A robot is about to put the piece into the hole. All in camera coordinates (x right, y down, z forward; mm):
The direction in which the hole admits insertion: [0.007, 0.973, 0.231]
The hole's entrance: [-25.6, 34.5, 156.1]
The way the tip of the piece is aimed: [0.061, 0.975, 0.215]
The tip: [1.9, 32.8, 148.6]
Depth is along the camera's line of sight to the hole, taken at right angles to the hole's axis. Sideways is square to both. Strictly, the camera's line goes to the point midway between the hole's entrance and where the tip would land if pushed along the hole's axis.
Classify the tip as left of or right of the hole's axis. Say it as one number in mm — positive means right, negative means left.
+27

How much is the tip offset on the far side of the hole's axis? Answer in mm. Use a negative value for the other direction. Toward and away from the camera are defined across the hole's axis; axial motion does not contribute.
-9

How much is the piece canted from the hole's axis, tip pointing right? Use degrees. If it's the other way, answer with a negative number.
+3.0

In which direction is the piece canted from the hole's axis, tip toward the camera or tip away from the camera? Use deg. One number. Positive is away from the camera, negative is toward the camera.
-1.2
